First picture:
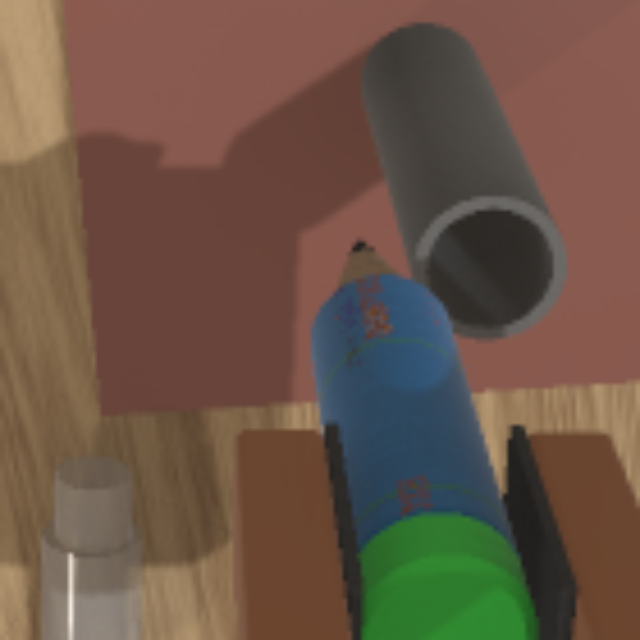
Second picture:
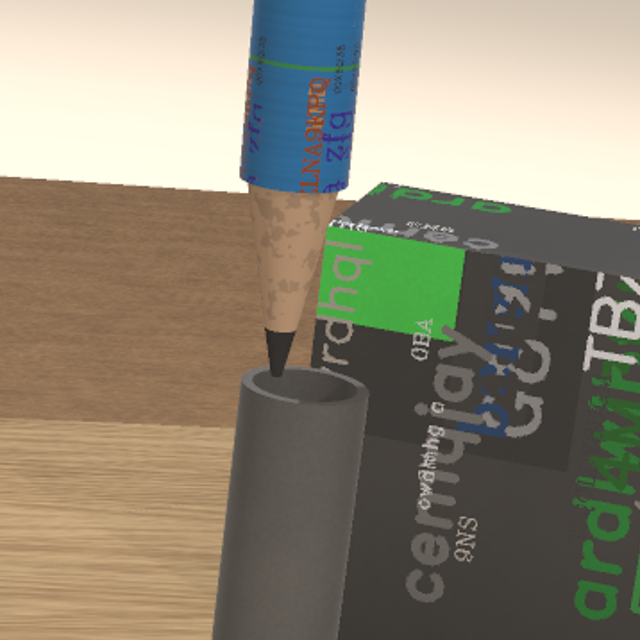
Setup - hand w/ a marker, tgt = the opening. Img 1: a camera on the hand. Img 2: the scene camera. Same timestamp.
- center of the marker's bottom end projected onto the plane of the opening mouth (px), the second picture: [271, 415]
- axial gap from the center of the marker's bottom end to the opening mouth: 6.2 mm
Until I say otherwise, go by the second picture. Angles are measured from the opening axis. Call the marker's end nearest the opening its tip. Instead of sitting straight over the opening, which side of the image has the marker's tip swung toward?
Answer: Right
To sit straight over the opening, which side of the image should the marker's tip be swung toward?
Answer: Left
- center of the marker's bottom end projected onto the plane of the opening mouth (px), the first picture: [355, 227]
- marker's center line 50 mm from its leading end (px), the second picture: [307, 32]
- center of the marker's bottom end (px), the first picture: [360, 246]
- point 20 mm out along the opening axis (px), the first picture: [514, 335]
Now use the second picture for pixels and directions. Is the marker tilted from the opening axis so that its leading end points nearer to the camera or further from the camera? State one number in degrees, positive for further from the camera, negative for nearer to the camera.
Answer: 1
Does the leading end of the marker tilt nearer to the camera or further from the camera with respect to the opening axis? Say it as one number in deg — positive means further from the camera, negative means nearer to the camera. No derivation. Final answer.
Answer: 1
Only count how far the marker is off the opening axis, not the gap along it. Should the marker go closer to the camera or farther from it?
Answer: Farther
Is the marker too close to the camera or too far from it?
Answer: Too close
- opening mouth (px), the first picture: [490, 269]
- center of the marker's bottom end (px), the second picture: [276, 375]
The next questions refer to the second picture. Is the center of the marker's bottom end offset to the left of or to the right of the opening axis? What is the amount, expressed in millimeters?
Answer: left, 4.4 mm
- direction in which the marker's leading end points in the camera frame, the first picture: [0.01, -0.41, 0.91]
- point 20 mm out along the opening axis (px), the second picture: [320, 258]
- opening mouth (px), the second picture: [305, 385]
